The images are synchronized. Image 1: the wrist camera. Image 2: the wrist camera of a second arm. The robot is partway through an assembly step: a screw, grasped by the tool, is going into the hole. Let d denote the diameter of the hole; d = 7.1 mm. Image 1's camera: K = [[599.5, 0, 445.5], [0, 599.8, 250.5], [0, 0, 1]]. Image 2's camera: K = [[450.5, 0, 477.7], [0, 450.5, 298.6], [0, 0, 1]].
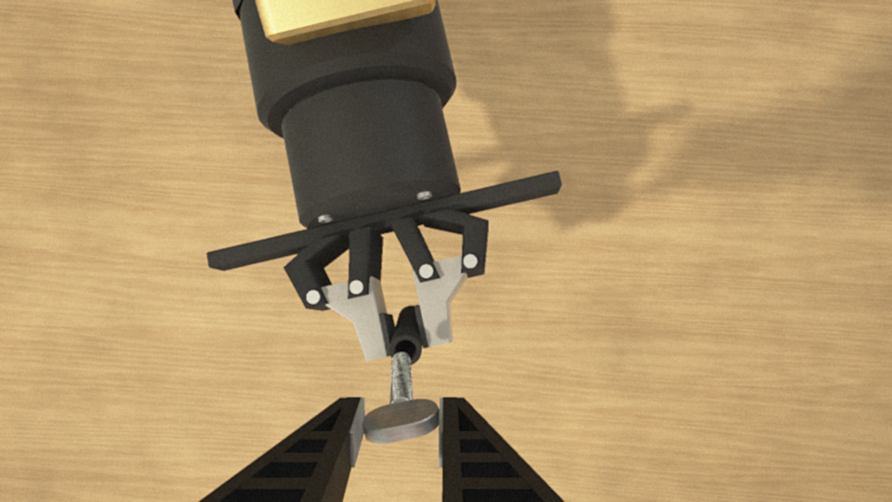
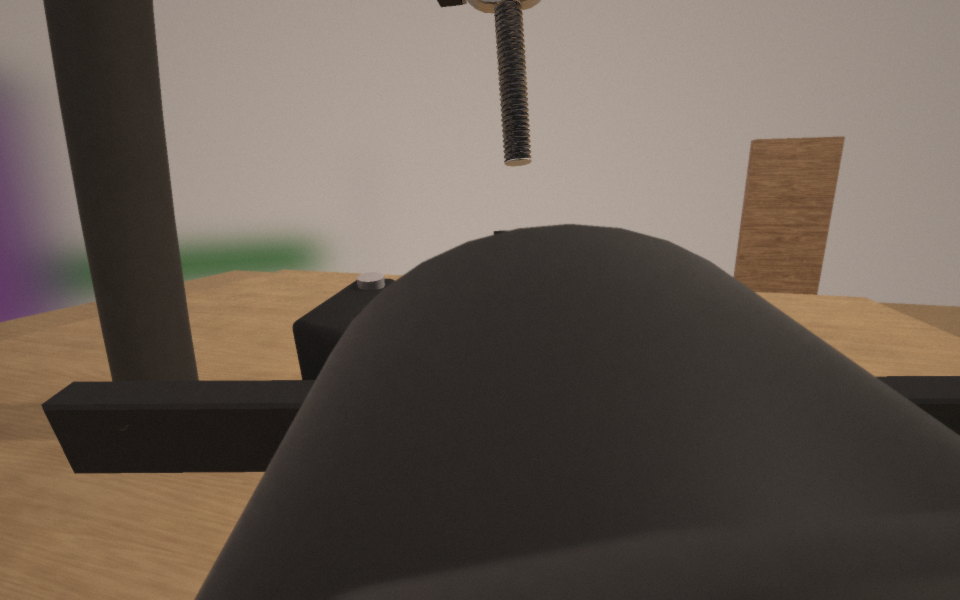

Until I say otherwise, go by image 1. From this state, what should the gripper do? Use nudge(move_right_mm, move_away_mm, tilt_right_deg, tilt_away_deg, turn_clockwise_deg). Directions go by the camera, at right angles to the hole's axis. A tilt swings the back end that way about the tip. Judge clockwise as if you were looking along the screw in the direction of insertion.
nudge(0.7, 1.7, -4, 0, 0)
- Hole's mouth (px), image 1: [405, 350]
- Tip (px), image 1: [401, 360]
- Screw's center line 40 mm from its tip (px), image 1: [401, 423]
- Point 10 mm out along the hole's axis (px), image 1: [403, 361]
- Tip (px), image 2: [518, 163]
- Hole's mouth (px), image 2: [517, 231]
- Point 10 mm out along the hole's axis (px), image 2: [517, 184]
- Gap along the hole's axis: 14.1 mm
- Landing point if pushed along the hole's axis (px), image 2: [517, 230]
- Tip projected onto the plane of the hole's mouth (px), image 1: [404, 345]
